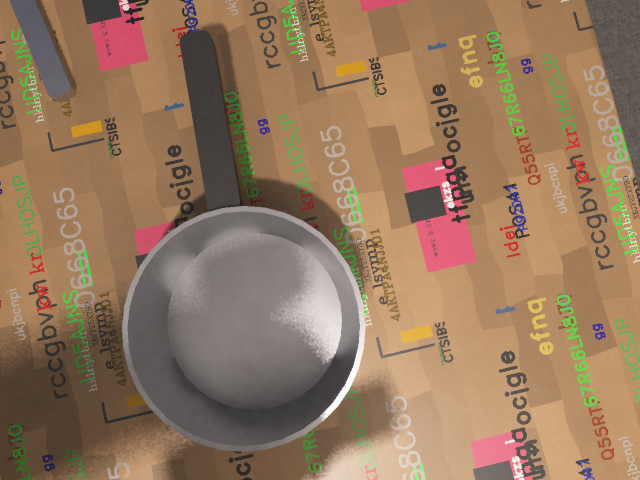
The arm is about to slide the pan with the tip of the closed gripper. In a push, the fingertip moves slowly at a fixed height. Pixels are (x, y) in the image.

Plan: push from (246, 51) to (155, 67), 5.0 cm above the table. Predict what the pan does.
It slides, and turns counterclockwise by about 15° (seen from above).
